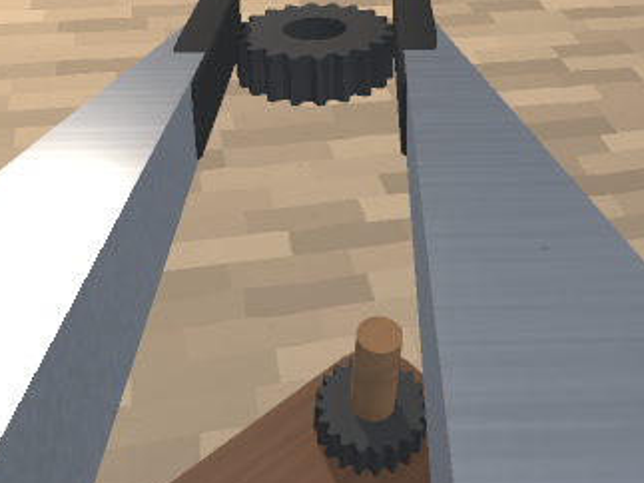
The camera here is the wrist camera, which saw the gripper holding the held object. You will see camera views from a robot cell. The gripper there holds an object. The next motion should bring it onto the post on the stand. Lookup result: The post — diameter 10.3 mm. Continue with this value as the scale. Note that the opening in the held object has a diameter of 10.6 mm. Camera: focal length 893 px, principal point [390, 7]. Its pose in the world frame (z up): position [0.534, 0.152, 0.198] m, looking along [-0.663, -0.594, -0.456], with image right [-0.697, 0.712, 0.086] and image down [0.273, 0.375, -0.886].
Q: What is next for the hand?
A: Tilt the object's tail end 5° right and 8° closer to the camera, pivoting on its lower end. Shift the object 16.2 mm right and 13.2 mm farther from the camera. Then push it straight on.

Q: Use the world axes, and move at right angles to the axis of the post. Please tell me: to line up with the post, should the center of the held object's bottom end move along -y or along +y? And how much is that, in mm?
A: +y, 2.7 mm

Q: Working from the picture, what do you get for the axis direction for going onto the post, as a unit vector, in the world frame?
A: [0.00, 0.00, -1.00]

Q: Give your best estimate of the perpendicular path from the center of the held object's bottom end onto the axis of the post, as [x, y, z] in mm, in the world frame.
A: [-20.8, 2.7, 0.0]

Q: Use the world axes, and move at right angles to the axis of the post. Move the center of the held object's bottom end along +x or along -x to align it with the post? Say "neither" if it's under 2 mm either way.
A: -x

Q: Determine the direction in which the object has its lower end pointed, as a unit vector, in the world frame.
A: [0.04, 0.16, -0.99]
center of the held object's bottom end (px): [316, 72]
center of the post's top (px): [379, 334]
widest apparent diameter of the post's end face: 47 px
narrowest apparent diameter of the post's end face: 36 px
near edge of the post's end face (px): [379, 353]
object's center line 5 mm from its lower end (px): [315, 44]
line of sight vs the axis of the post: 43°
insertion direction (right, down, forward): [-0.09, 0.89, 0.46]
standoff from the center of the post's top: 73.6 mm
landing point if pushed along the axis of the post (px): [298, 378]
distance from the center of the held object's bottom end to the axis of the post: 20.9 mm
